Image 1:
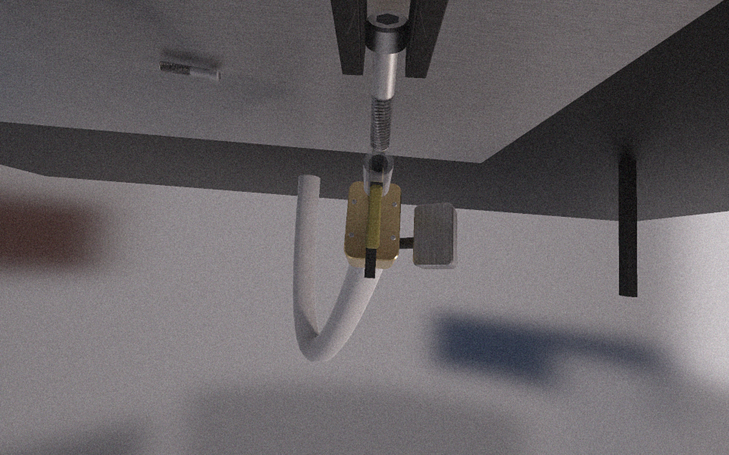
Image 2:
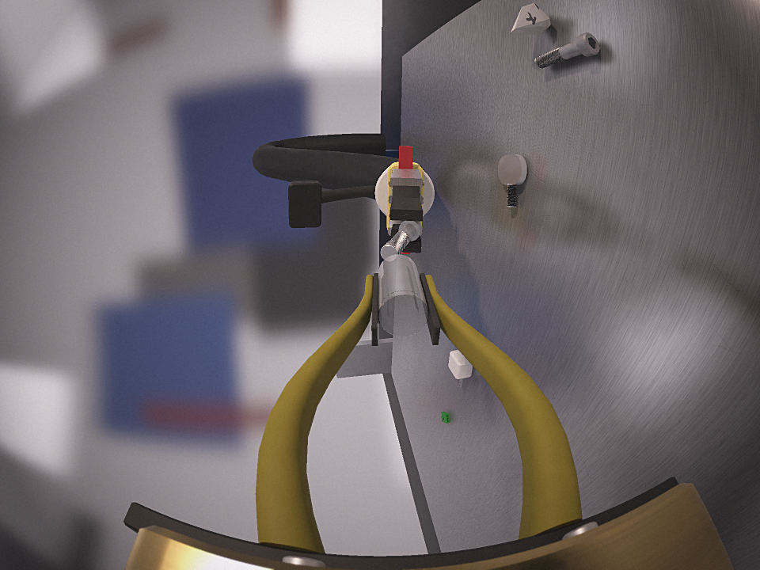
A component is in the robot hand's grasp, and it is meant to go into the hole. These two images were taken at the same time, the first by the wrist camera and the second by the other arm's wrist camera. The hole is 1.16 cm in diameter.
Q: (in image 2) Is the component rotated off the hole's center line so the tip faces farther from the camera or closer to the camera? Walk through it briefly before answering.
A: Tip at [388, 253]
50 mm back along its center line: [409, 230]
If it were straight, that would be at [386, 228]
The difference has a component of 3.2 px farther from the camera
At about 1.36 px/mm, that's 3.2 / 1.36 = 2.4 mm
Its tail end leans asin(2.4 / 50) = 3° that way, so its tip points closer to the camera
Final answer: closer
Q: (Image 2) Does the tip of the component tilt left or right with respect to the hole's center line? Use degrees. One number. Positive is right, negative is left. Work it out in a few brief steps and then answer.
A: Tip at [388, 253]
50 mm back along its center line: [409, 230]
If it were straight, that would be at [386, 228]
The difference has a component of 22.5 px right
At about 1.43 px/mm, that's 22.5 / 1.43 = 15.7 mm
Its tail end leans asin(15.7 / 50) = 18° that way, so its tip points left
Final answer: -18
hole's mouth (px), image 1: [378, 161]
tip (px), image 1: [379, 145]
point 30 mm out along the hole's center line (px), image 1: [380, 134]
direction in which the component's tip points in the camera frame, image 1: [-0.01, 0.55, 0.84]
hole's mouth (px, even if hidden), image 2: [397, 272]
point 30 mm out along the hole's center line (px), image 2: [395, 250]
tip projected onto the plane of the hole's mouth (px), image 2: [390, 272]
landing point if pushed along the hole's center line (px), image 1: [377, 167]
